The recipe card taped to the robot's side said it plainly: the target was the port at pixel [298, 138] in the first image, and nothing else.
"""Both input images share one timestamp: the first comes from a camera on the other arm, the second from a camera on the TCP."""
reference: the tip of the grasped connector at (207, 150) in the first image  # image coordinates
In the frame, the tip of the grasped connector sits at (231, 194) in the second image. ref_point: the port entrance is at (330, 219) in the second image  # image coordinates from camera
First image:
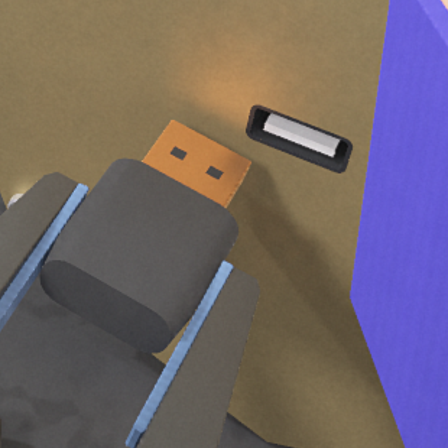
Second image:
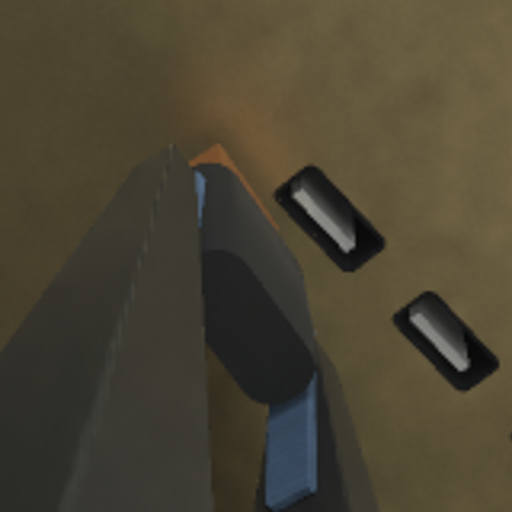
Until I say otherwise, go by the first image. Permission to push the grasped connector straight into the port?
No. Swing the grasped connector's rear end 6° to the far side, pivoting on its tip. Twist it 8° counterclockwise, as seen from its rear end. Shift the grasped connector 9.6 mm right and 7.4 mm to the near side. Then slide it straight in.

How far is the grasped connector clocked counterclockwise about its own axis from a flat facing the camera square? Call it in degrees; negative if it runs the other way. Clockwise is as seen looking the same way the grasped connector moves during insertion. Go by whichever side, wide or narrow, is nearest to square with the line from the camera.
+7
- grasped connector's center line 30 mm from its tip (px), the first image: (114, 290)
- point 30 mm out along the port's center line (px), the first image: (211, 300)
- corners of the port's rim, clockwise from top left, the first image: (255, 106), (349, 143), (340, 170), (249, 134)
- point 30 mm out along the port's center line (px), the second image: (336, 360)
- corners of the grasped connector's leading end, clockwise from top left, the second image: (185, 163), (218, 142), (277, 224), (244, 245)
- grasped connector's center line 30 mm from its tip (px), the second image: (243, 313)
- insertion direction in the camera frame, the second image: [0.00, -0.34, 0.94]
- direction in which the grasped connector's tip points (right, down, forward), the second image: [-0.08, -0.27, 0.96]
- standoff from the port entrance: 3.0 mm
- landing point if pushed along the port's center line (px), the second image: (232, 182)
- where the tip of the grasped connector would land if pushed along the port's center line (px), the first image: (215, 136)
